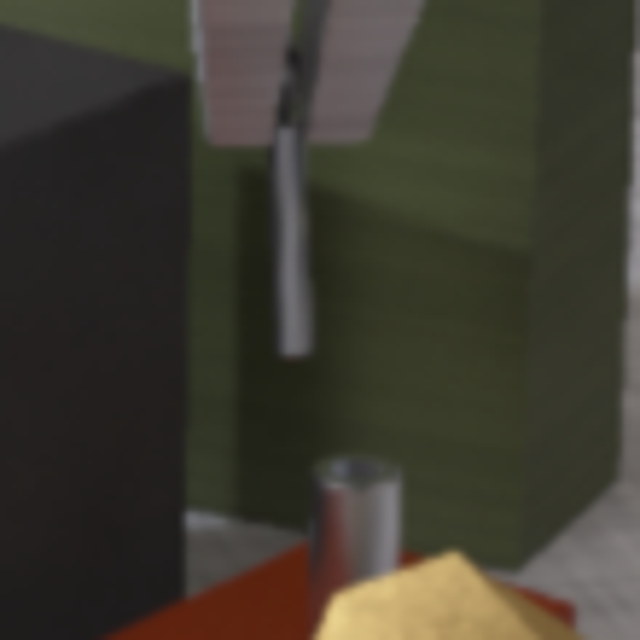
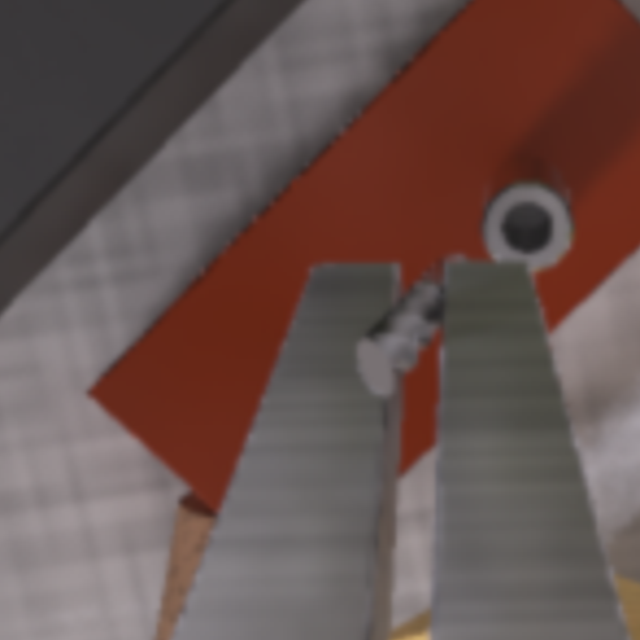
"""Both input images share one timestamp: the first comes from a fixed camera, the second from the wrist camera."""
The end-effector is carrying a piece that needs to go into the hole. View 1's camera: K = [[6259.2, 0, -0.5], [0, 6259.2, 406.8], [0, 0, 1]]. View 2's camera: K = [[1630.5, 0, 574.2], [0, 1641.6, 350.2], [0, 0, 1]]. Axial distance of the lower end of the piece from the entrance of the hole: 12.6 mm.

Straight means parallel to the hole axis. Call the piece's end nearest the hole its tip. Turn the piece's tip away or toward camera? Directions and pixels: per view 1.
away

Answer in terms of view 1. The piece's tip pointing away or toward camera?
toward

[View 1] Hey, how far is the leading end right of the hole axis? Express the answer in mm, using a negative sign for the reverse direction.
-6

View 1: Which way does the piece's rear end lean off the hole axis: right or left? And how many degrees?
Left, 4 degrees

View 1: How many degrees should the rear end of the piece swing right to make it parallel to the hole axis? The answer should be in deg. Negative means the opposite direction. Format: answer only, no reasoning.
4

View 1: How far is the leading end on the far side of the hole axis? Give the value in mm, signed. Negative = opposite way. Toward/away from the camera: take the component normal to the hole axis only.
-3

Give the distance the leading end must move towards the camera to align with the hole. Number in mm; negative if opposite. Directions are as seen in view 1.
-3
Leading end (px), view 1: (294, 353)
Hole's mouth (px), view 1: (355, 469)
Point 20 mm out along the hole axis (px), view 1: (361, 270)
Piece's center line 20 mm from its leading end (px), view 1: (286, 145)
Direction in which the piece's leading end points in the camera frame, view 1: [0.05, 0.96, 0.27]
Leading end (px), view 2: (453, 273)
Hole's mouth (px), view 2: (527, 227)
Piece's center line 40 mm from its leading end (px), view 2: (397, 341)
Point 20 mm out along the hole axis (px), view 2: (529, 272)
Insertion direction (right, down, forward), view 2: [-0.04, -0.25, 0.97]
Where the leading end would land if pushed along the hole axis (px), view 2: (458, 245)
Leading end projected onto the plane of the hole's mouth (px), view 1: (291, 478)

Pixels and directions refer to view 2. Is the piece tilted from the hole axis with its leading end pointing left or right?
Right

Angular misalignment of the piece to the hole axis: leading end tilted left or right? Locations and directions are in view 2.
Right

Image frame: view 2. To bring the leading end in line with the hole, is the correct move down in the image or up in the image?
Up

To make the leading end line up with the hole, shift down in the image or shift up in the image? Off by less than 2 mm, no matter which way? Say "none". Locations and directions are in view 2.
none
